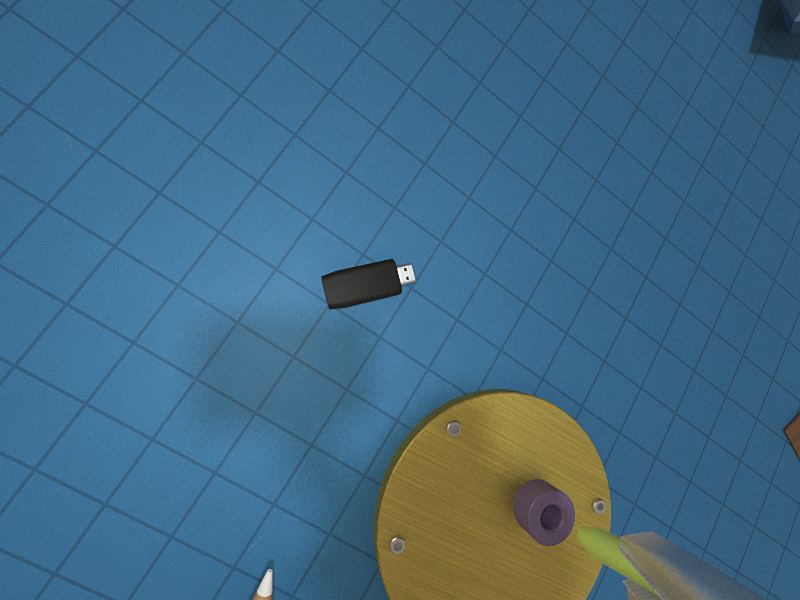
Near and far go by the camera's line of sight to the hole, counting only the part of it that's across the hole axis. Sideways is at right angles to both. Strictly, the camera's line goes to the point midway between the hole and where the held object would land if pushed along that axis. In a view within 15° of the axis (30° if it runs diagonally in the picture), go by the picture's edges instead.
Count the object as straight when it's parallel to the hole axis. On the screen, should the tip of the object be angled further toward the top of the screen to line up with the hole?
Yes
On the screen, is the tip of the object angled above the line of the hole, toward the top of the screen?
No
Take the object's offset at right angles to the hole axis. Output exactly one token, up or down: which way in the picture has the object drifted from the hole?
up
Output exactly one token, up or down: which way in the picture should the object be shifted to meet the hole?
down
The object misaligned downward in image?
No
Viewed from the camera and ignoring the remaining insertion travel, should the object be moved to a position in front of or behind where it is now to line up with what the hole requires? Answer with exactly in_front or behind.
behind
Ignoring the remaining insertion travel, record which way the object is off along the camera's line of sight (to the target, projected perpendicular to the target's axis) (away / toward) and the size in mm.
Toward, 10.7 mm
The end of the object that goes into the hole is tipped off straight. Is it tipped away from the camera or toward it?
toward
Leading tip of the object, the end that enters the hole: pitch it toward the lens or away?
Away
